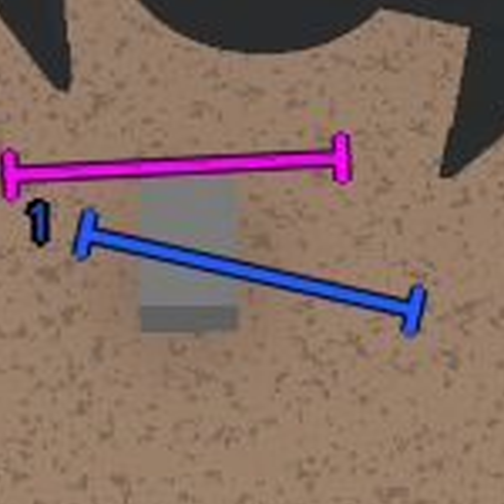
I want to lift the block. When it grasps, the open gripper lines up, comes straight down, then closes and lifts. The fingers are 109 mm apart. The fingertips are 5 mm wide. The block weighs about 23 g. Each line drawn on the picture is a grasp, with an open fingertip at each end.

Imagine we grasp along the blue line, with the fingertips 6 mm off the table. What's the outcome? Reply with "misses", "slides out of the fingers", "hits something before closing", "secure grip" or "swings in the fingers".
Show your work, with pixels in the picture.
Open fingertips: (85, 233) and (414, 310)
Way in: clear.
The fingers overlap it by 11 mm from their tips.
Width at the pads: 32 mm
Once gripped, the pads press on it about 10° from head-on.
Weight: about 23 g
Center of mass: (188, 253), 0 mm horizontally from the middle of where it's gripped
The pads can hold that.
Answer: secure grip
